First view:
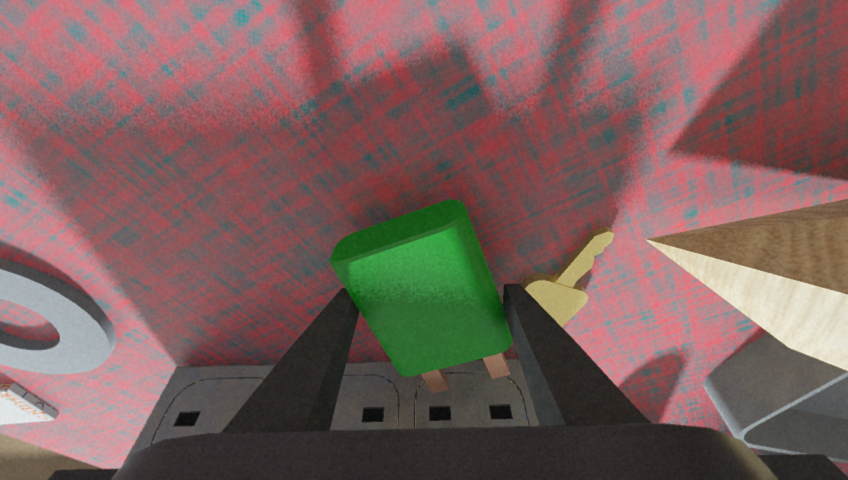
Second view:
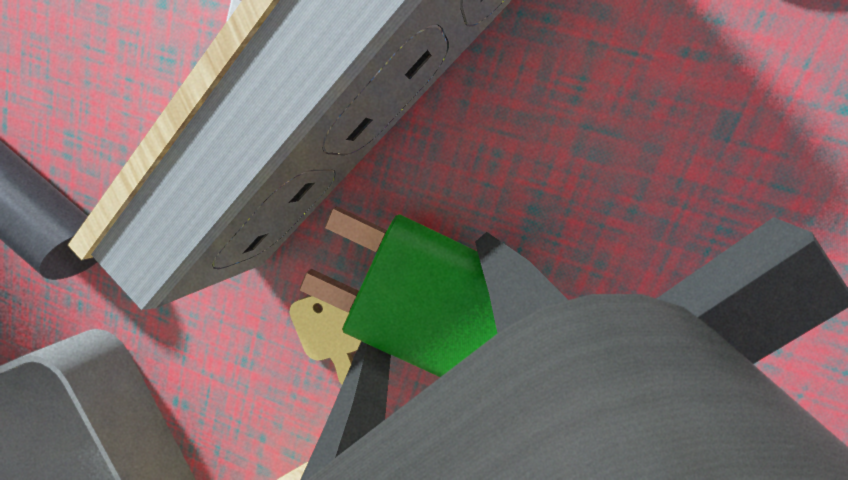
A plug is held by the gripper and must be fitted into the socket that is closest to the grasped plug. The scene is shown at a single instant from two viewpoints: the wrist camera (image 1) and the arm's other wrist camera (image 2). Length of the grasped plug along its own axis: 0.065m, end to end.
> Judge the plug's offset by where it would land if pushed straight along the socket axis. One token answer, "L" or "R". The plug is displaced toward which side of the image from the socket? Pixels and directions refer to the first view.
L

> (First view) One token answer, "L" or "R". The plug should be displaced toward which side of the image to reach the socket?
R

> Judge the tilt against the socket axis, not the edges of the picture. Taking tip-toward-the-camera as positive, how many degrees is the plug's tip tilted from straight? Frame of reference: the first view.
5 degrees

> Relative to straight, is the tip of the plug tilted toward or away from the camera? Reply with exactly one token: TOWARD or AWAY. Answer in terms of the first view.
TOWARD

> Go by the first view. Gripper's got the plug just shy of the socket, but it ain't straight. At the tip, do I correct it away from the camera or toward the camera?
Away

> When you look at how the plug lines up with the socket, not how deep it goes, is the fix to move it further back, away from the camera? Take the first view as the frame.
No

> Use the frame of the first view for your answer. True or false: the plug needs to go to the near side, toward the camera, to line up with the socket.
True

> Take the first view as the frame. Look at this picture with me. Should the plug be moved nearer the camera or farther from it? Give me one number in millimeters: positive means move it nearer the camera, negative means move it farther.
+4.8 mm

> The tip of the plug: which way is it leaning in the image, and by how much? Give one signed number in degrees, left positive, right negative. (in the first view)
-22°
